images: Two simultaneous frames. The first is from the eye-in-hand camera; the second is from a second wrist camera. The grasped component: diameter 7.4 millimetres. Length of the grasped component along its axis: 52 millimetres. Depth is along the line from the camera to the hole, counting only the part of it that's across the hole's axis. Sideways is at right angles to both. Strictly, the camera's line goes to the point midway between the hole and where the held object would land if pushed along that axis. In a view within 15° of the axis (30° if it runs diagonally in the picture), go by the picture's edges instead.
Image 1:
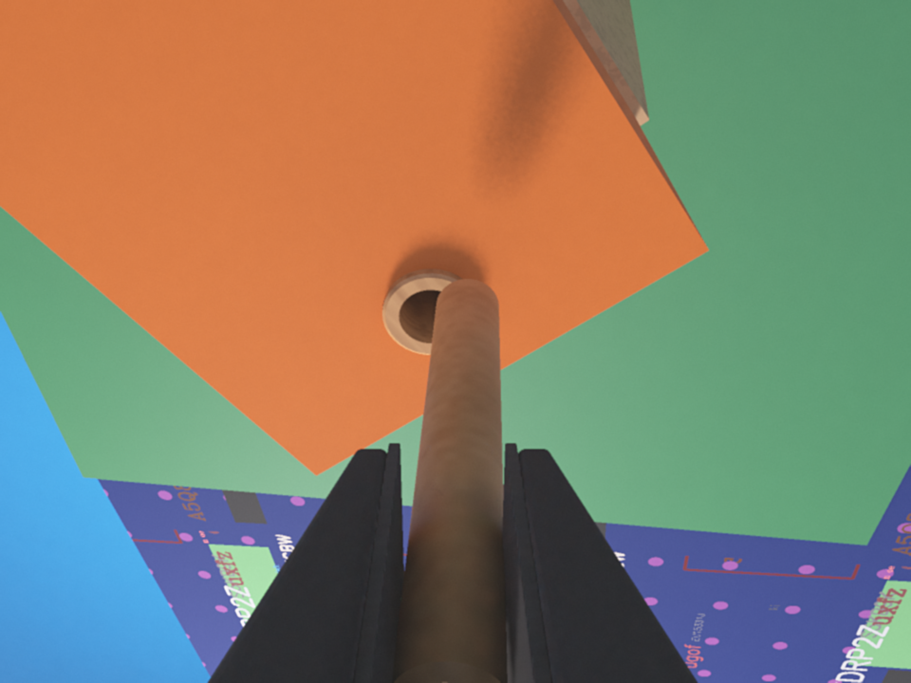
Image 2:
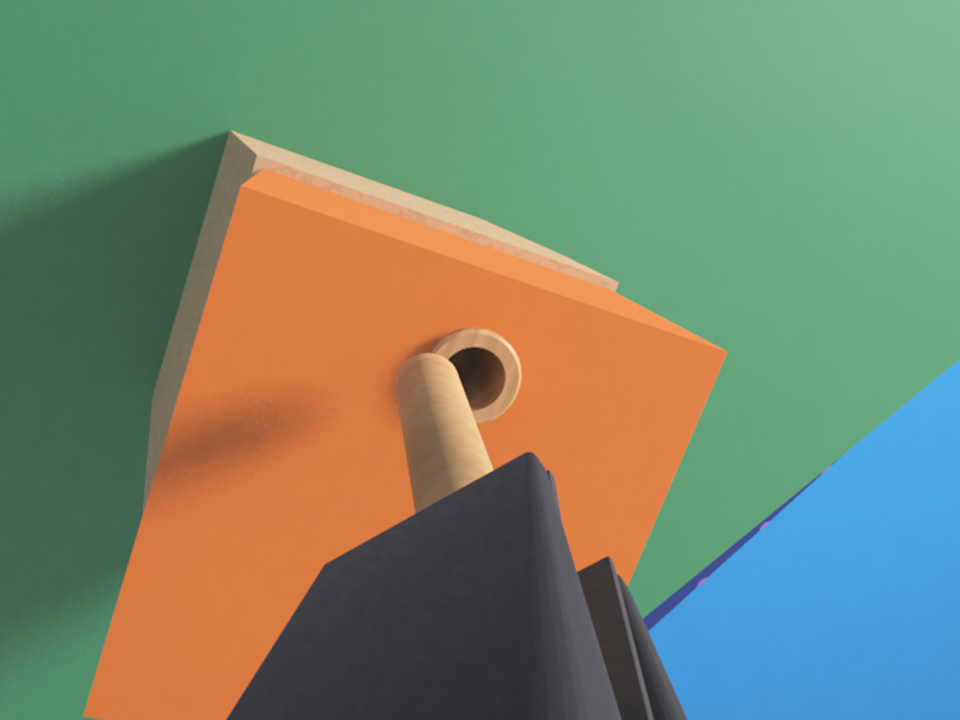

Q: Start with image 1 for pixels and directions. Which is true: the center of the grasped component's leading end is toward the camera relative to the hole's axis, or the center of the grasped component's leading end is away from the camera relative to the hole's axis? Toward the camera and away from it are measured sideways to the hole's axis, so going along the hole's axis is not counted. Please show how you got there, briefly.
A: Image 1: tip at (467, 303), hole at (431, 317)
Image 2: tip at (426, 380), hole at (473, 379)
Let g be the gap along the axis, d the offset away from image 1's camera, and s the offset to the right in image 1
s ≈ 4.5 mm
In image 1 it looks -1.8 mm out along the axis: 0.55 g + 0.83 d - 0.03 s = -1.8
In image 2 it looks -4.7 mm across the axis (right is positive): 1.0 d - 0.02 s = -4.7
Solving: g = 3.9 mm, d = -4.6 mm
Final answer: Toward
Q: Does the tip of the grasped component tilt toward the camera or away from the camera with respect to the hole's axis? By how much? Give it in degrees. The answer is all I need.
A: Away, 4°
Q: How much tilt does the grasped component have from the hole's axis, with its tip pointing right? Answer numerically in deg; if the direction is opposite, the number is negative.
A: 2
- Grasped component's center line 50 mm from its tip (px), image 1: (449, 677)
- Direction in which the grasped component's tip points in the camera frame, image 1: [0.04, -0.52, 0.86]
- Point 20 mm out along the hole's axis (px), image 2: (510, 436)
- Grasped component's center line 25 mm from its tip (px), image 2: (452, 481)
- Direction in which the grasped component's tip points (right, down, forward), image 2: [-0.15, -0.33, 0.93]
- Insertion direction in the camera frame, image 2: [-0.19, -0.26, 0.95]
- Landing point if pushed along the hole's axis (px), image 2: (421, 371)
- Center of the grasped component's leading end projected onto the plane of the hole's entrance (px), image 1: (467, 286)
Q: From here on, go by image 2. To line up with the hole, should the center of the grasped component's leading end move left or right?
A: Right
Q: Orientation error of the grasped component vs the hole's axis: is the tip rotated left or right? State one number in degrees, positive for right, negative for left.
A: 4
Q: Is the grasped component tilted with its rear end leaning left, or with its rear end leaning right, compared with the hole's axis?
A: Left
